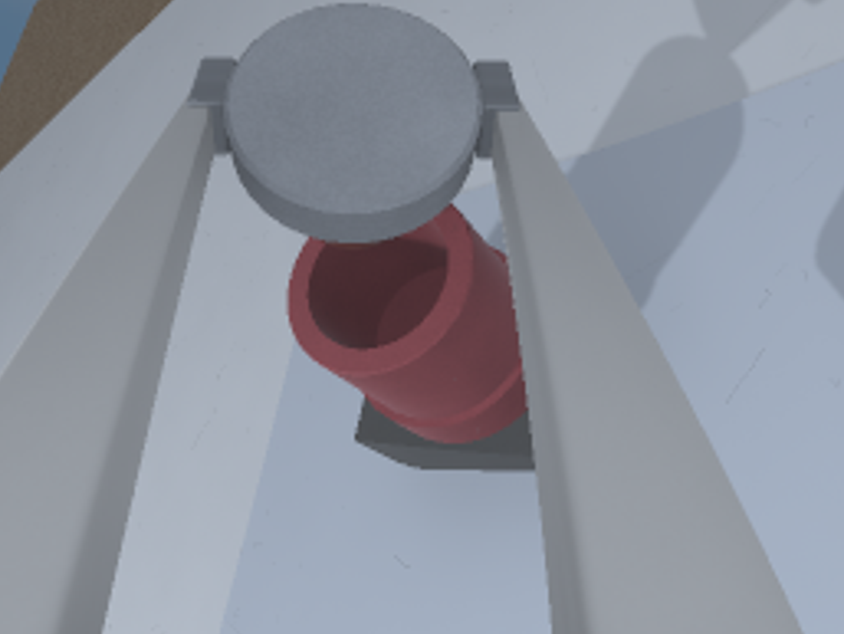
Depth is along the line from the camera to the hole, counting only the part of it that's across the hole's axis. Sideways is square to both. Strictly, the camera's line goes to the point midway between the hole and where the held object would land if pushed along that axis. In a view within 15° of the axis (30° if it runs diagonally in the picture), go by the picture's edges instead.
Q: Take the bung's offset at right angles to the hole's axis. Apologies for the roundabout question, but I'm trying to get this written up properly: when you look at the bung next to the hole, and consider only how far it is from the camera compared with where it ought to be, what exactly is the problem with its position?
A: It's too far from the camera
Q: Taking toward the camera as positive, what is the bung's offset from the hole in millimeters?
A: -9.3 mm
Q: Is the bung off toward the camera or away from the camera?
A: away from the camera
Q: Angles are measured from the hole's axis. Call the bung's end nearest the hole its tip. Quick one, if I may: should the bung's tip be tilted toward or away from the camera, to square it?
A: Toward
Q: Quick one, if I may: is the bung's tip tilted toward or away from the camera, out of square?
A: Away
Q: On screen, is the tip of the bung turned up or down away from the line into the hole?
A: down
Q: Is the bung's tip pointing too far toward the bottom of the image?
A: Yes
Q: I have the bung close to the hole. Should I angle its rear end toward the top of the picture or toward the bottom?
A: Bottom
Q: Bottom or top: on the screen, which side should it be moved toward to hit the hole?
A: bottom
